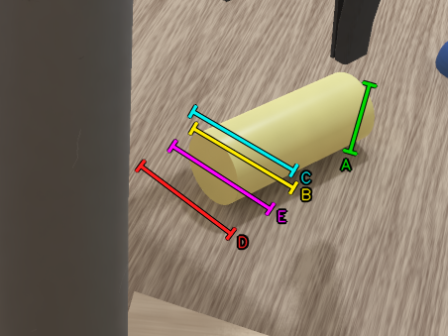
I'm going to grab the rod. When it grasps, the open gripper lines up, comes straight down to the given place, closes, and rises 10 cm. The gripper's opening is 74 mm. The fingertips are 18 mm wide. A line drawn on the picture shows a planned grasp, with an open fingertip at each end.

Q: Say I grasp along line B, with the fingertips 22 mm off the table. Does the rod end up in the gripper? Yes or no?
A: Yes
